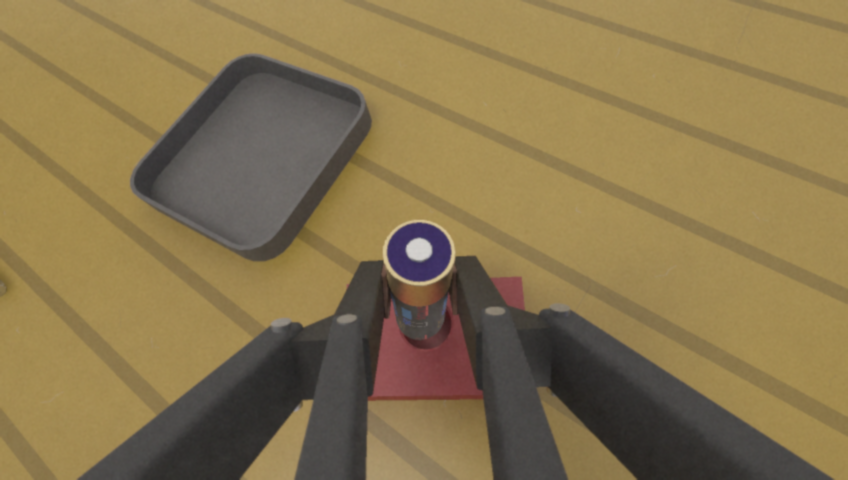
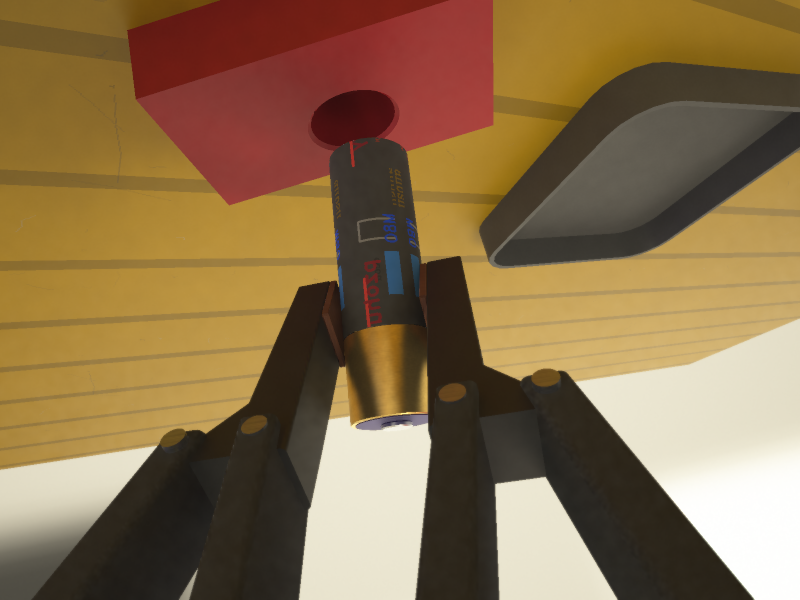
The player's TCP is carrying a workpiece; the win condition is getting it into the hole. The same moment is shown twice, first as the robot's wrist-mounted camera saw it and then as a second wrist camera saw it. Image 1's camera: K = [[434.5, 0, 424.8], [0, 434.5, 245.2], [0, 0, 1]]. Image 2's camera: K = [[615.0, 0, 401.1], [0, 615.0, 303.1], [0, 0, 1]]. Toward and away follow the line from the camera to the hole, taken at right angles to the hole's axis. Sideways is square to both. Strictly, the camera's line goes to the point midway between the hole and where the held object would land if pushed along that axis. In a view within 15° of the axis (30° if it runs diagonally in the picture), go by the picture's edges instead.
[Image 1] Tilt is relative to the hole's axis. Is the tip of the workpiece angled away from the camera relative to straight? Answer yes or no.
yes
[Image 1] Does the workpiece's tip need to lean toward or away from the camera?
It needs to lean toward the camera.
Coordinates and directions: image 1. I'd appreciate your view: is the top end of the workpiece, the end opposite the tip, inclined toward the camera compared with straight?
Yes
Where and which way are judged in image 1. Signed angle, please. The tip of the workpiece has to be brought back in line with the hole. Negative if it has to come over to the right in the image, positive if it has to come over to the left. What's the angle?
-7°
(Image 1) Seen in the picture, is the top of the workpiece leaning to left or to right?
right
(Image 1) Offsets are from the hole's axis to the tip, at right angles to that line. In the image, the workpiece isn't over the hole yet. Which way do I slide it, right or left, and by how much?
Right, 1 mm
